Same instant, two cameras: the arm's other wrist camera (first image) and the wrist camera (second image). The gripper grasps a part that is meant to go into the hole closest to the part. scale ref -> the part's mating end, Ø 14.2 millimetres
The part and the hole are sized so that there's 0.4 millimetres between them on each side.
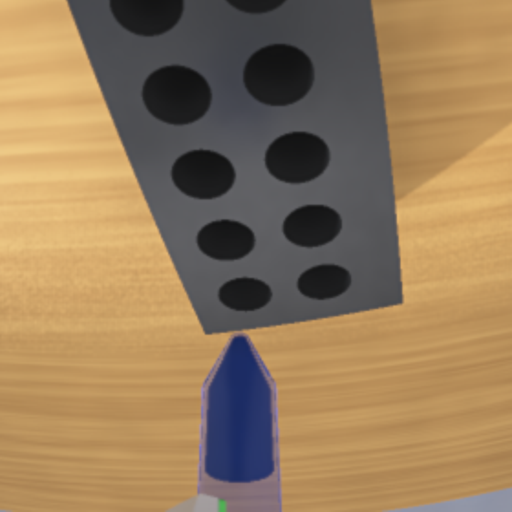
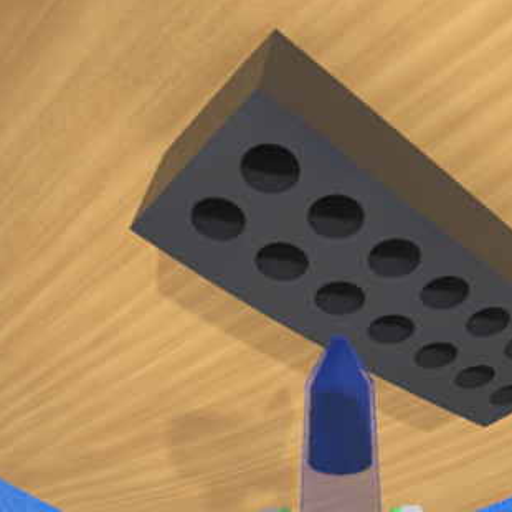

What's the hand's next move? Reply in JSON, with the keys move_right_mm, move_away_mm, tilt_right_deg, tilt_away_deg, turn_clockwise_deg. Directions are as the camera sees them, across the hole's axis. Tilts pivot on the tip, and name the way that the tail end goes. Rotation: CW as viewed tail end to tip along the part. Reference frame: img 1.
{"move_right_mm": -3.5, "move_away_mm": 6.3, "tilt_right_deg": 0, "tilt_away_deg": 1, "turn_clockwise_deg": 0}
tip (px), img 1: [239, 336]
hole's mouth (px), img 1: [226, 240]
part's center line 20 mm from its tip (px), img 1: [239, 420]
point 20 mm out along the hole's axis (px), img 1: [224, 301]
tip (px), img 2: [338, 339]
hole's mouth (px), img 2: [335, 217]
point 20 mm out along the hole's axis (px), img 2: [336, 270]
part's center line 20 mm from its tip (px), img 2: [339, 416]
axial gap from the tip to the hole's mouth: 35 mm
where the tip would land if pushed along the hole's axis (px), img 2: [337, 238]
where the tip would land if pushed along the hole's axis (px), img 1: [240, 223]
